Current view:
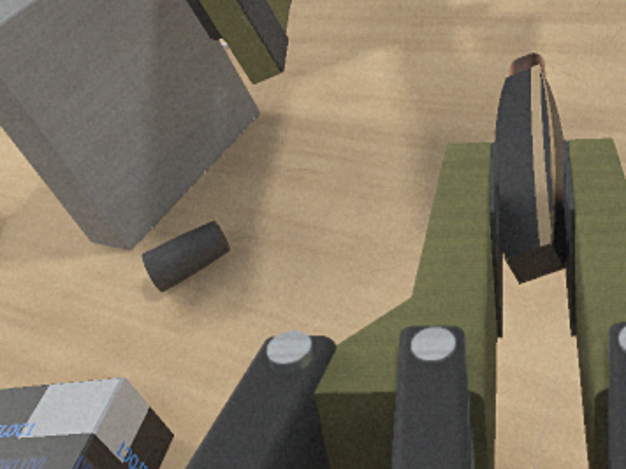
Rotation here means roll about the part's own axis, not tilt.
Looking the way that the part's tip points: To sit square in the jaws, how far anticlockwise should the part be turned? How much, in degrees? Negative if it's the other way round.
-22.4
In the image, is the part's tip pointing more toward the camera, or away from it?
away
